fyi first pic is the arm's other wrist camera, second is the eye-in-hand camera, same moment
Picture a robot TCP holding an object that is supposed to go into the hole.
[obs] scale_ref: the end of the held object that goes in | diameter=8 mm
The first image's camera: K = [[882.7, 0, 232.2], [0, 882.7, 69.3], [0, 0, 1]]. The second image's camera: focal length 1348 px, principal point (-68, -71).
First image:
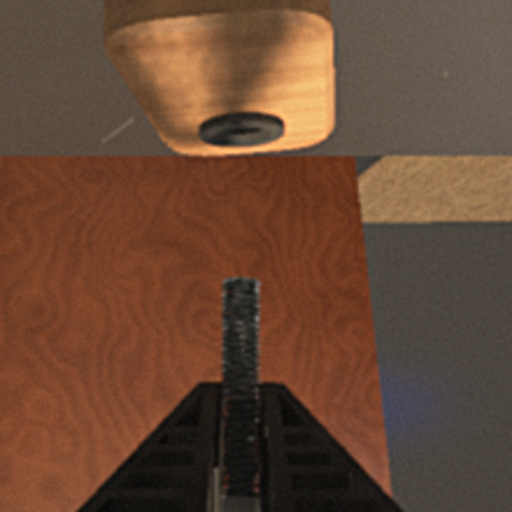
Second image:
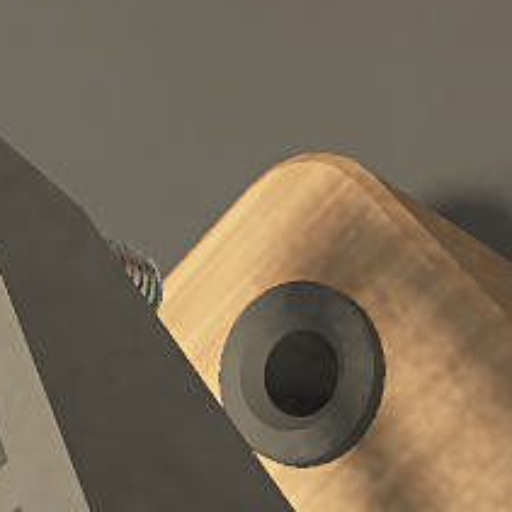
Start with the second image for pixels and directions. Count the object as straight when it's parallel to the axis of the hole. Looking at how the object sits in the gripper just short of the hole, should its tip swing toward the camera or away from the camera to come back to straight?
Its tip should swing 9° toward the camera.
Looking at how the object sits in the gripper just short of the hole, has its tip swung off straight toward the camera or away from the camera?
Its tip has swung 9° away from the camera.
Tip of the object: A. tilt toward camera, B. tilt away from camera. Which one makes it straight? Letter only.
A
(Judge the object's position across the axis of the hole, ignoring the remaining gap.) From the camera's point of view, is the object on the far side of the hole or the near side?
The near side
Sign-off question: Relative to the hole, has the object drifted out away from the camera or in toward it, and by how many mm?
In toward the camera, 4.5 mm
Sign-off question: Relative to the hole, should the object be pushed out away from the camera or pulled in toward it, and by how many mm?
Out away from the camera, 4.5 mm
